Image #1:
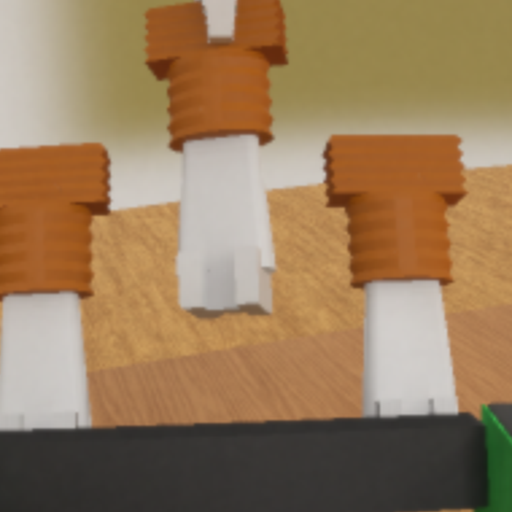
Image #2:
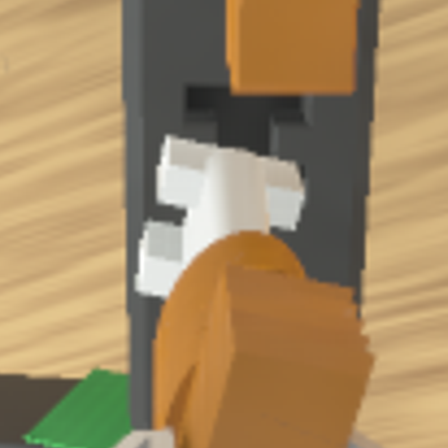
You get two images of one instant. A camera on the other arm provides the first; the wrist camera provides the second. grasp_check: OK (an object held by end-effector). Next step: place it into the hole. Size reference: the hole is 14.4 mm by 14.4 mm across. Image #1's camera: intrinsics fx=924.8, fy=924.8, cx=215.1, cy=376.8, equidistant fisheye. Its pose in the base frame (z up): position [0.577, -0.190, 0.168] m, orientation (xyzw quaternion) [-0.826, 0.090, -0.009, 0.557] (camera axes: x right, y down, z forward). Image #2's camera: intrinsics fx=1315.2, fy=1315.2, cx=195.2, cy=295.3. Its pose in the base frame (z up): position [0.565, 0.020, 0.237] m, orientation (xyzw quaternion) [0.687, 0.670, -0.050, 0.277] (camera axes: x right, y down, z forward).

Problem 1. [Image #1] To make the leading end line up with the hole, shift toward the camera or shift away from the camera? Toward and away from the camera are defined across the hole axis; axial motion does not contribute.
Away
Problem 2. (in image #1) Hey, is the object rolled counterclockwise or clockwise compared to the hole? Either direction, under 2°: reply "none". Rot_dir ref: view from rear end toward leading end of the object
Clockwise
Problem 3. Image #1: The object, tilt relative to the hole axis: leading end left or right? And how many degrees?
0°
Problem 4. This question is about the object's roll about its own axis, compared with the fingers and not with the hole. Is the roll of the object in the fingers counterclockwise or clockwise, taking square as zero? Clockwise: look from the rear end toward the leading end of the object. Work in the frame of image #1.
Clockwise
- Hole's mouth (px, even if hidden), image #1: x=227, y=425
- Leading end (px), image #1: x=227, y=311
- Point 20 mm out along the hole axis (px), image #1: x=223, y=312
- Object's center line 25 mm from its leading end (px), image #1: x=222, y=173
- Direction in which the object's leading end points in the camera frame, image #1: [0.04, 0.99, -0.09]
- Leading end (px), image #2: x=215, y=208
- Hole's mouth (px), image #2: x=246, y=145
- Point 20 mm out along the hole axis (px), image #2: x=258, y=203
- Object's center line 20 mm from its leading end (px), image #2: x=225, y=285
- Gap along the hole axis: 19.5 mm
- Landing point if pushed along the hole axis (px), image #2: x=208, y=151
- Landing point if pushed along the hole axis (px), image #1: x=232, y=424
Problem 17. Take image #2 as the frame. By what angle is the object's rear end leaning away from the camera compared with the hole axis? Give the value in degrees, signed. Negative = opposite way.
0
